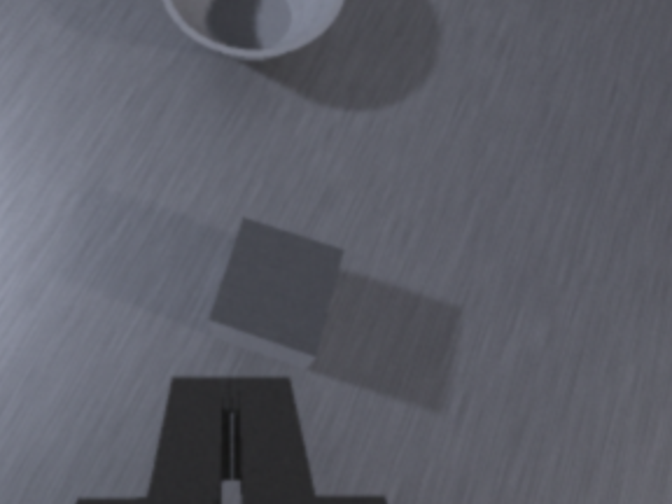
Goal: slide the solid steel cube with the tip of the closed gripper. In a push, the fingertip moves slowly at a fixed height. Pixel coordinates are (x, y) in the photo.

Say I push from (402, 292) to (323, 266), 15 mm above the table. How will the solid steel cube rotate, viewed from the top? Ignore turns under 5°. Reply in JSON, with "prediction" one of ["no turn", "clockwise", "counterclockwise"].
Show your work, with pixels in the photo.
In the photo, it goes mostly left.
The center of mass is at (275, 294).
The push's line passes above the center of mass.
Pushing left, above the center of mass, turns it counterclockwise.
Answer: {"prediction": "counterclockwise"}
